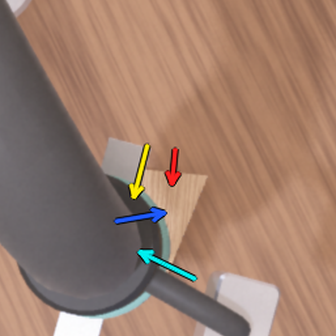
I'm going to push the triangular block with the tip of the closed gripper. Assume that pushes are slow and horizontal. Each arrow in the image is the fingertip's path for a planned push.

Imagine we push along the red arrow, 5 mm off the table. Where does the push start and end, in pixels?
From [175, 149] to [171, 183]

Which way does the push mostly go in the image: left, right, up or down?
down

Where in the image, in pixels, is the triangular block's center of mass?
[168, 212]

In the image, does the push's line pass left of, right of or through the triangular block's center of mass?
Through it

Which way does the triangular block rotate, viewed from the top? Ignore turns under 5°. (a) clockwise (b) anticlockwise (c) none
c
